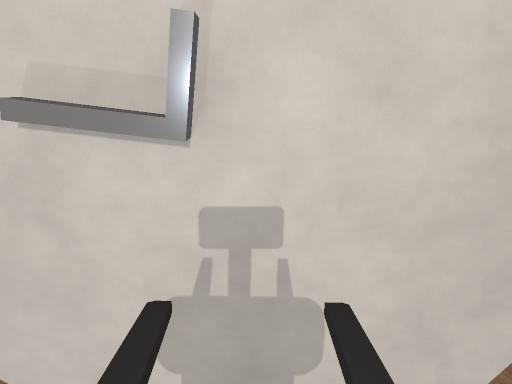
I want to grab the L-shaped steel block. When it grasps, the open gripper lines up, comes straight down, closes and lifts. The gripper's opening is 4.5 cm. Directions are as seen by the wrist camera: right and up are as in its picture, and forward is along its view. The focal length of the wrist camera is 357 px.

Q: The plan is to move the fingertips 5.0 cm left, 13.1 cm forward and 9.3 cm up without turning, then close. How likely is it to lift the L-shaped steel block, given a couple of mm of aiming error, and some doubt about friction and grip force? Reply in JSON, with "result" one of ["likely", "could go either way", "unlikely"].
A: {"result": "could go either way"}

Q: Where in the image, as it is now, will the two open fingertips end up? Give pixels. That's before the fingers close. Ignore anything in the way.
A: (142, 101) and (210, 102)

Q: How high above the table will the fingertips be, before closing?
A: 2.0 cm

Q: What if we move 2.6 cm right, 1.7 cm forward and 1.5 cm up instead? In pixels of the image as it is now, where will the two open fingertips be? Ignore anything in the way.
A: (260, 247) and (391, 249)

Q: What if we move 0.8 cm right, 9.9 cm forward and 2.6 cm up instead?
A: (226, 205) and (304, 206)
